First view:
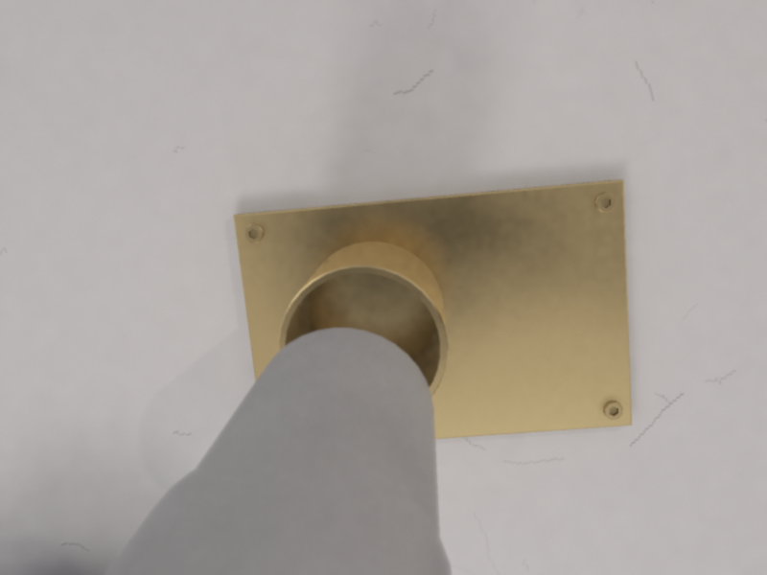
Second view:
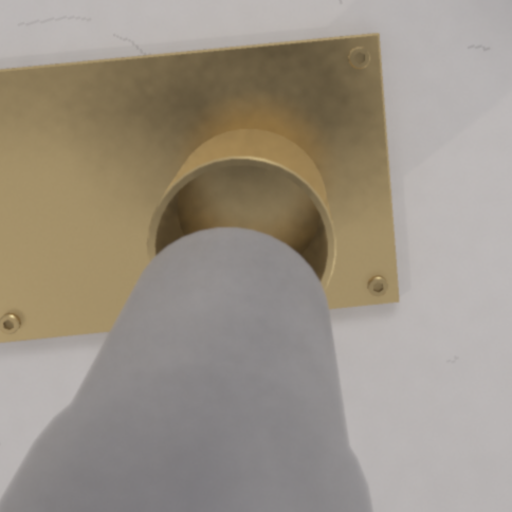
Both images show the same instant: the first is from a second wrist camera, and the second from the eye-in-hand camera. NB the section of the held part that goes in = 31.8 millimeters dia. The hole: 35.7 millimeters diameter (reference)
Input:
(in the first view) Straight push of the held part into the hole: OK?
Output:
Yes. It's lined up and straight, so guide it straight in.
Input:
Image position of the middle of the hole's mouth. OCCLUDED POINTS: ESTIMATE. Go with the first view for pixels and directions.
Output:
(362, 349)
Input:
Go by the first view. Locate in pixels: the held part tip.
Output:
(343, 415)
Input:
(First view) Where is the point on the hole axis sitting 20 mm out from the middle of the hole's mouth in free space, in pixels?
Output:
(354, 377)
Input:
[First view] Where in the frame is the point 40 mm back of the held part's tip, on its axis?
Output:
(308, 537)
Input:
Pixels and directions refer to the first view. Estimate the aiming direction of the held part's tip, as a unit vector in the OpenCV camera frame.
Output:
[0.05, -0.19, 0.98]
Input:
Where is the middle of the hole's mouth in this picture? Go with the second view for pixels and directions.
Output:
(241, 249)
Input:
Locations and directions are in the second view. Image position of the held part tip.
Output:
(229, 324)
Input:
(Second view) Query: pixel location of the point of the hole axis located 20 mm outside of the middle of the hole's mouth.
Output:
(236, 281)
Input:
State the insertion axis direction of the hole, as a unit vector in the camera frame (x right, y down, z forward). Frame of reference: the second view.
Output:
[-0.04, -0.22, 0.98]
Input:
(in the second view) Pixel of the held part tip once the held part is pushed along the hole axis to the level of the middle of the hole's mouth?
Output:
(242, 249)
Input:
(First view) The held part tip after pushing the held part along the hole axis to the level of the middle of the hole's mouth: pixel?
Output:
(361, 349)
